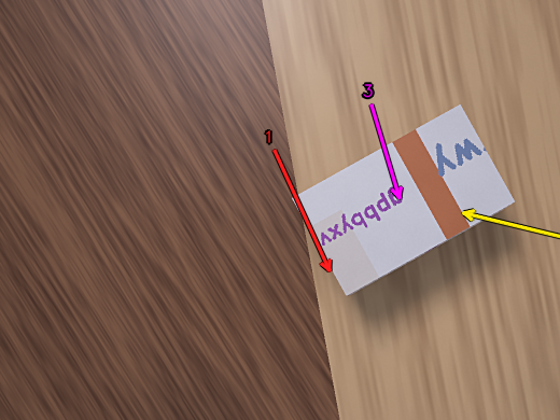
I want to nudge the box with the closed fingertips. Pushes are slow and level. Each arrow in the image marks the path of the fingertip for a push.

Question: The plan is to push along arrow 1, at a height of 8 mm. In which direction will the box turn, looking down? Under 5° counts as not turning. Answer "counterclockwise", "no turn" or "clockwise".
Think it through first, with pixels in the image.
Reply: The push goes from (274, 150) to (329, 270).
In the image, it goes mostly down.
The center of mass is at (402, 204).
The push's line passes left of the center of mass.
Pushing down, left of the center of mass, turns it counterclockwise.
Answer: counterclockwise
